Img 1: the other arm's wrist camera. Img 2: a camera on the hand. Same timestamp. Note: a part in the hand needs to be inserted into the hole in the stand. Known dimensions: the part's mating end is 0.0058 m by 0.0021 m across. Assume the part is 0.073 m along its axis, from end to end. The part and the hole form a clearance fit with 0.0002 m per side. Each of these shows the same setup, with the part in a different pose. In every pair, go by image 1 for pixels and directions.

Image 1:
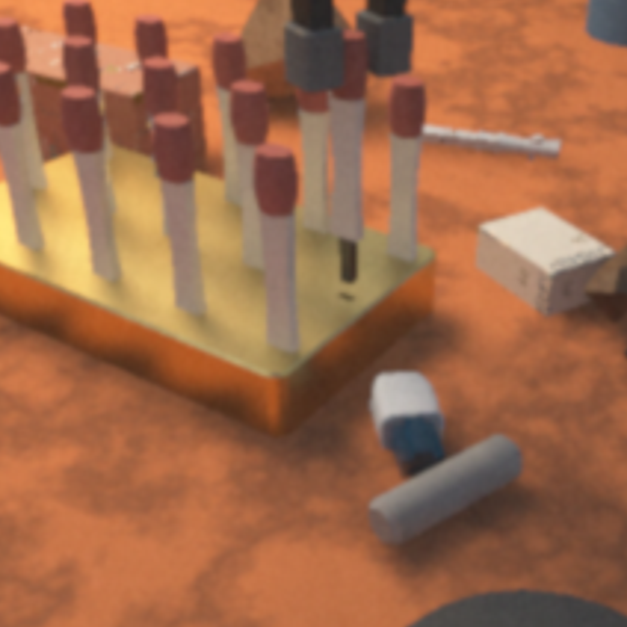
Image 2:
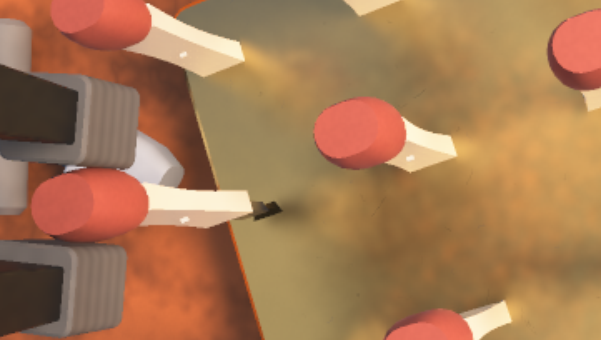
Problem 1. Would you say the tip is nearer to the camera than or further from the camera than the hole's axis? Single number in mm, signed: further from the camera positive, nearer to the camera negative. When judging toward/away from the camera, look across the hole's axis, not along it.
-0.1
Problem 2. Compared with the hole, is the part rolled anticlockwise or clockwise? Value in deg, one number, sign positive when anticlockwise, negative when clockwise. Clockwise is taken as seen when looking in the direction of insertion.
0
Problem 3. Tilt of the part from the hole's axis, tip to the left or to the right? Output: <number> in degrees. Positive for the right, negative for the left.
0

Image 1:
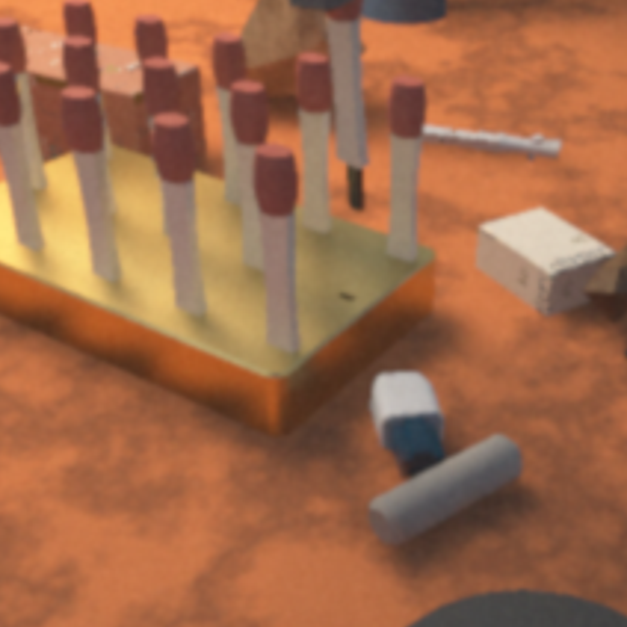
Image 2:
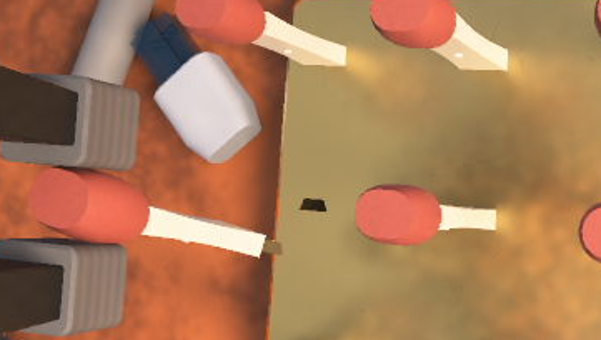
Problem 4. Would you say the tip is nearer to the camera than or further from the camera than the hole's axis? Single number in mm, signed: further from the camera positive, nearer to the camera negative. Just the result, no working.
8.1
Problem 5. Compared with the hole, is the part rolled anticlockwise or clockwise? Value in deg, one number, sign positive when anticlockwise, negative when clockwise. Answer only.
-11
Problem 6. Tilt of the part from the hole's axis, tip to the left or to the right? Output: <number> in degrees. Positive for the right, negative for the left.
4

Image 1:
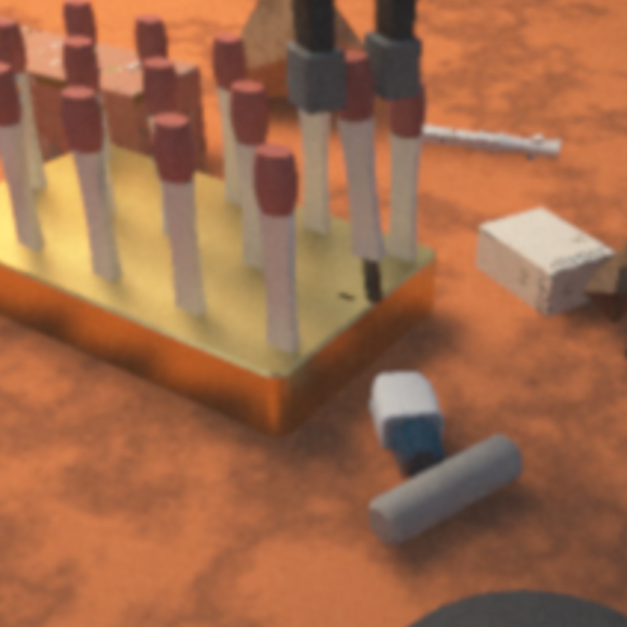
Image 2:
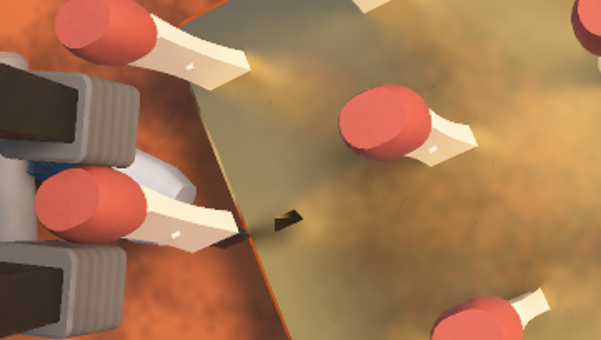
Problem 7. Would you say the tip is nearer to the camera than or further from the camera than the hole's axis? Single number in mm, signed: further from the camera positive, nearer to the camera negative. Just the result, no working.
-5.7
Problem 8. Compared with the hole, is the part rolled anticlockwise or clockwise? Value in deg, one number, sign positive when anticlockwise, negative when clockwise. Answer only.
0
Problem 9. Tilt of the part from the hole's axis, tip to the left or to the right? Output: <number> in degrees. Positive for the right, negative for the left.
6

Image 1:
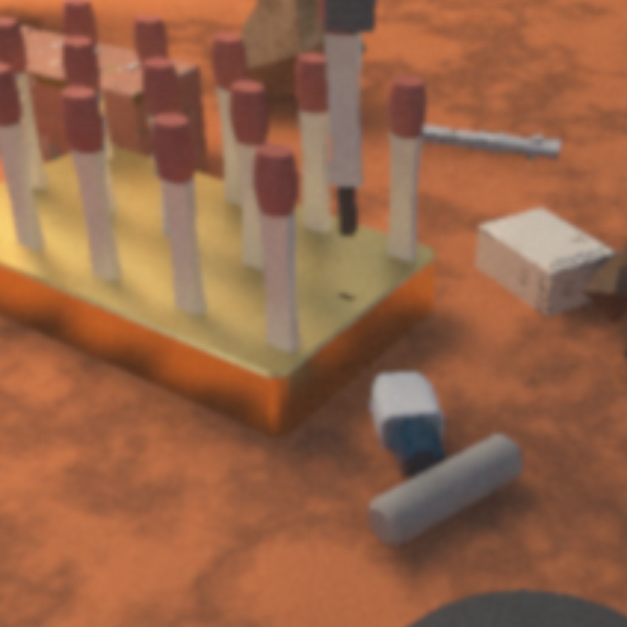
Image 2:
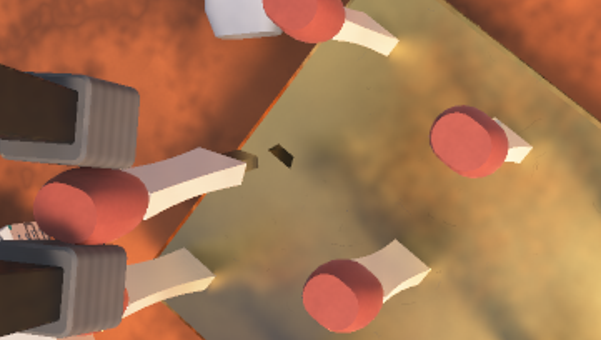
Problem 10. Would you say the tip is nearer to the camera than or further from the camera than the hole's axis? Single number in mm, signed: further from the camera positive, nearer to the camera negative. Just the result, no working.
0.1
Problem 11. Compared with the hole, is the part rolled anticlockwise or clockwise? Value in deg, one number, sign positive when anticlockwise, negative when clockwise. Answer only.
22
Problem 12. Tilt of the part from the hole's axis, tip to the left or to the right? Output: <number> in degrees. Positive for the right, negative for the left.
1
